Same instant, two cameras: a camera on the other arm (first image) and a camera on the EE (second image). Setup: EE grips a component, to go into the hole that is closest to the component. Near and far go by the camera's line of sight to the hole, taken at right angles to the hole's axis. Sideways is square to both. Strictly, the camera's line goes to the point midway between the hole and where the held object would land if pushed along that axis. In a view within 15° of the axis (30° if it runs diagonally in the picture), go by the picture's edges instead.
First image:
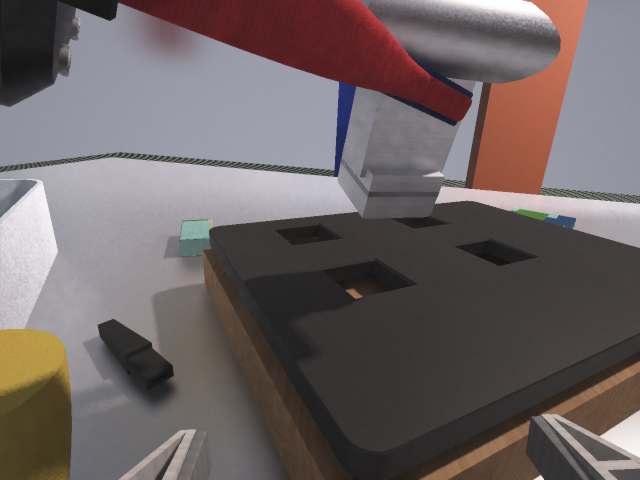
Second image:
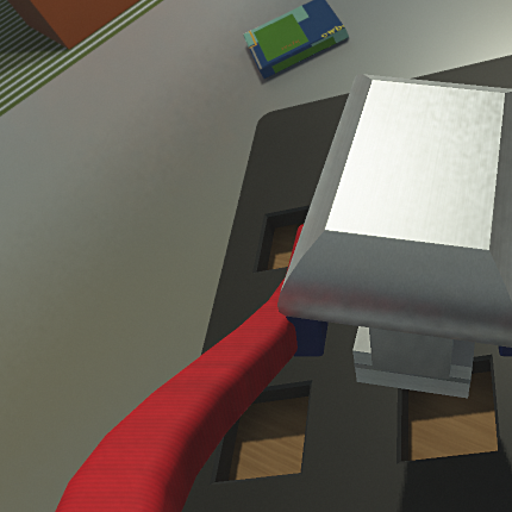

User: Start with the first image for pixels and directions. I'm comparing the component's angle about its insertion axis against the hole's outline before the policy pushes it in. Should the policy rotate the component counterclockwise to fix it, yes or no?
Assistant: Yes.

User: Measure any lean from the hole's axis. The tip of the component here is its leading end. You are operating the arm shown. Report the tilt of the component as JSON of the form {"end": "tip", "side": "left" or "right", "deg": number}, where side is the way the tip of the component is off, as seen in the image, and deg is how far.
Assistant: {"end": "tip", "side": "left", "deg": 9}

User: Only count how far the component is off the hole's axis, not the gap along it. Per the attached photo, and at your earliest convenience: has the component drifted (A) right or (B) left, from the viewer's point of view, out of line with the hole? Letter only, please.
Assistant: A

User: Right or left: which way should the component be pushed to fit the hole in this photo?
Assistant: It should be pushed to the left.

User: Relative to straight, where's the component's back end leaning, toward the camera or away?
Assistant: It's leaning toward the camera.

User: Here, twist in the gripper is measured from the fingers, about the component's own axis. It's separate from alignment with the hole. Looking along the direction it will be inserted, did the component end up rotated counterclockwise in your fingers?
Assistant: No

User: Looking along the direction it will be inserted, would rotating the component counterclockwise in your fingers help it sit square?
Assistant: Yes

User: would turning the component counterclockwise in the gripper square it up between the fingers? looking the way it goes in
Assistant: yes
